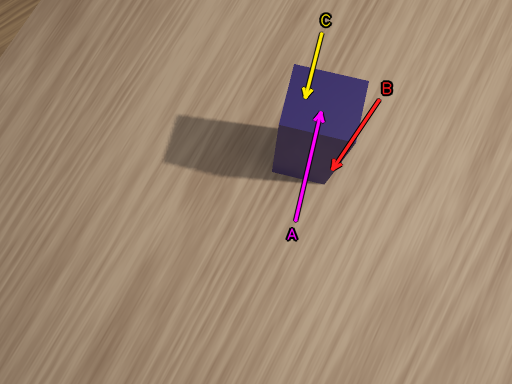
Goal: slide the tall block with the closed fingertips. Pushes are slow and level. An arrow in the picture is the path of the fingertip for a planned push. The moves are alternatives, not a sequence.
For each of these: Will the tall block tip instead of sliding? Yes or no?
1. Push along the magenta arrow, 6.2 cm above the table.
Yes
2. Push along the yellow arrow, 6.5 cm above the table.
Yes
